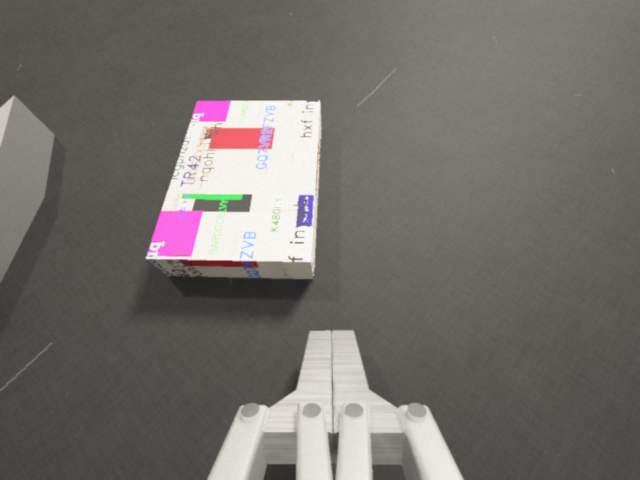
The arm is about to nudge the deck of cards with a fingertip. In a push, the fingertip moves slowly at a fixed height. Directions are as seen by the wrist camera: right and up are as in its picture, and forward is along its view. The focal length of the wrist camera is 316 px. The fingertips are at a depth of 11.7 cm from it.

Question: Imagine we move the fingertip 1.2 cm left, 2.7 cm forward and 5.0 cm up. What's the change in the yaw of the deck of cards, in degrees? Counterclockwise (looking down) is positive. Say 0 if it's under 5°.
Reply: 11
